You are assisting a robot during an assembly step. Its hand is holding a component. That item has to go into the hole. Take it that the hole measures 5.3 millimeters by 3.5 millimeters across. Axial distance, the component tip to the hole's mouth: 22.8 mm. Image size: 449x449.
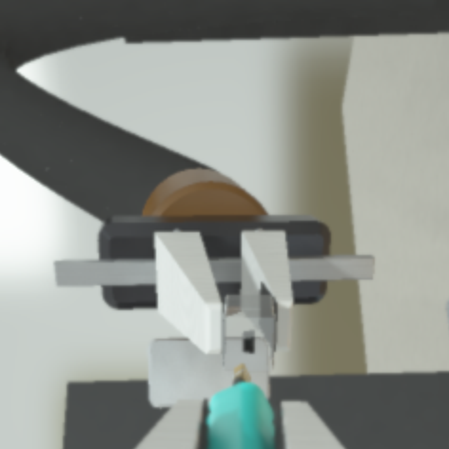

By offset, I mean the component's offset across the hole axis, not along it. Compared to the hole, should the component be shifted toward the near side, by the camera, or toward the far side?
Toward the far side, 1.2 mm.
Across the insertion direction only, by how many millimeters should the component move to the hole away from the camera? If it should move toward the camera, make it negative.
+1.2 mm
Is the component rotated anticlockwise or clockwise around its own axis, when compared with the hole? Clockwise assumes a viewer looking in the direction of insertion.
Anticlockwise
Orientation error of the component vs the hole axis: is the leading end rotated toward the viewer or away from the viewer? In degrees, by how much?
2 degrees toward
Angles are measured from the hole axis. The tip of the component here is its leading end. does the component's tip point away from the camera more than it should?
no
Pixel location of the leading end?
[241, 372]
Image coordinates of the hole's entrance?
[248, 345]
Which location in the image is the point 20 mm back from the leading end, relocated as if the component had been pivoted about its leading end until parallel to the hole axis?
[241, 406]
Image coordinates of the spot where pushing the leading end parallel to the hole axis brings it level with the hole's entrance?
[242, 341]
